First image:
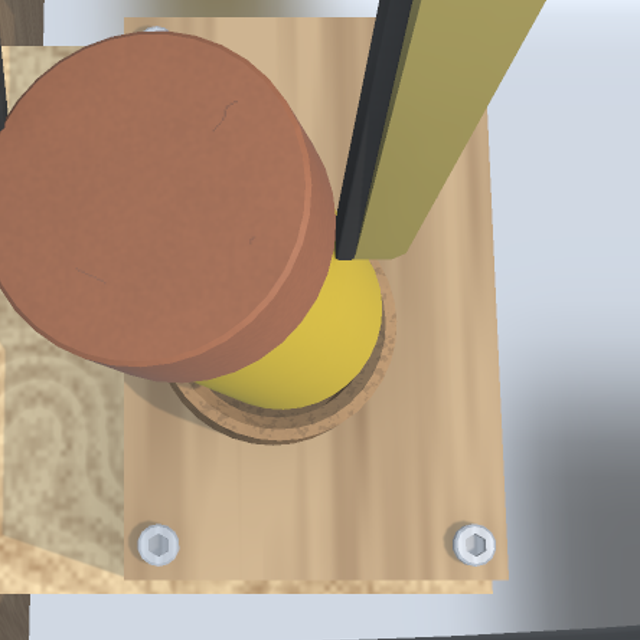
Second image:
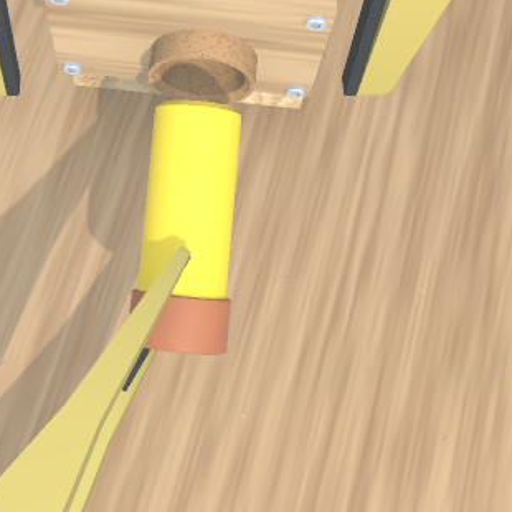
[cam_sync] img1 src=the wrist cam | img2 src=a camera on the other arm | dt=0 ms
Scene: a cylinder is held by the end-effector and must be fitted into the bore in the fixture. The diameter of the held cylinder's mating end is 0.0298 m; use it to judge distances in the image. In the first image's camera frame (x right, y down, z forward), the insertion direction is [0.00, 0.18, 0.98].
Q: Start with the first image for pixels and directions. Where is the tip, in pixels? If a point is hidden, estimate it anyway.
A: [283, 311]
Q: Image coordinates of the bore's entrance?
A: [277, 320]
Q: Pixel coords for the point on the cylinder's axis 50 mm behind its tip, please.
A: [210, 252]
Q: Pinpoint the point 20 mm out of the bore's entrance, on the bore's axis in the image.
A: [291, 299]
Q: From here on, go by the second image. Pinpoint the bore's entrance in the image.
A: [201, 81]
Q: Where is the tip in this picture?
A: [198, 106]
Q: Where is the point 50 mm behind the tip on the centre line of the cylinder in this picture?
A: [185, 252]
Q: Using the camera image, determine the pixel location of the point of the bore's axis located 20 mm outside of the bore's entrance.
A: [195, 134]
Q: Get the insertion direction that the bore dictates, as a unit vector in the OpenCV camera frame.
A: [0.12, -0.91, 0.41]
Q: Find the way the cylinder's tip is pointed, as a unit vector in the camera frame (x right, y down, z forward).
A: [0.10, -0.99, 0.14]
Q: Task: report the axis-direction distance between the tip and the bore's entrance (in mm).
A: 9.8 mm
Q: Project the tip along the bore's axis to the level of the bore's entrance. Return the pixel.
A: [201, 81]
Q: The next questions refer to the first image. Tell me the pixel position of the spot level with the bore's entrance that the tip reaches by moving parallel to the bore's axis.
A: [277, 321]
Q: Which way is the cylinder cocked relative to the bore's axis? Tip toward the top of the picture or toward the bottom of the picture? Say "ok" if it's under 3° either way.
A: ok
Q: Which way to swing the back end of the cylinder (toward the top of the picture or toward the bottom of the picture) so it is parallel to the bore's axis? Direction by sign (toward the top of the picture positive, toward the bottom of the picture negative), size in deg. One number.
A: 1
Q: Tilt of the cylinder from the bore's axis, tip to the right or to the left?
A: Right
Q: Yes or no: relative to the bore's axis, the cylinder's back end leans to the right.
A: No
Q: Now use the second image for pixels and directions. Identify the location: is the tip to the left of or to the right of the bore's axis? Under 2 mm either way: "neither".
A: neither
